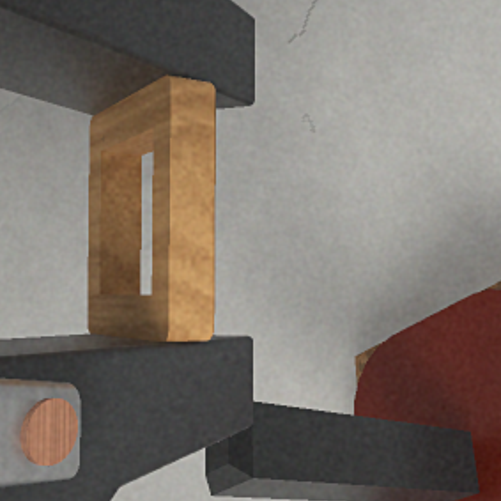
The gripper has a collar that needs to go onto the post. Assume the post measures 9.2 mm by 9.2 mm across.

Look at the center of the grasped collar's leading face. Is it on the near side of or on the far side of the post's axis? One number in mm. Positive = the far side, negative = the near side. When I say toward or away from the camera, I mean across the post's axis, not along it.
-5.7

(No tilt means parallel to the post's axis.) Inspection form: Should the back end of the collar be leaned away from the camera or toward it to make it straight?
The back end should be leaned 4° toward the camera.

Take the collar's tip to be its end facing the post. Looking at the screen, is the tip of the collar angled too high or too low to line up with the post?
Too high

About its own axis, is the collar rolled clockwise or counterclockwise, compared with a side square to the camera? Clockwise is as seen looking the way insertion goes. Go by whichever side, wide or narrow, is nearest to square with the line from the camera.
Counterclockwise

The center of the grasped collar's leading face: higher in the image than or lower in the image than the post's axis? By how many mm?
23.6 mm higher

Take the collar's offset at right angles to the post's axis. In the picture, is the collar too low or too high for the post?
It's too high in the picture.

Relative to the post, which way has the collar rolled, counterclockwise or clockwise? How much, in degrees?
23° clockwise
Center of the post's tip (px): (216, 447)
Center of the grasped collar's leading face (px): (167, 219)
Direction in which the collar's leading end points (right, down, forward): [0.77, 0.02, 0.63]
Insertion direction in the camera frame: [0.71, 0.22, 0.67]
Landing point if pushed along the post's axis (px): (284, 253)
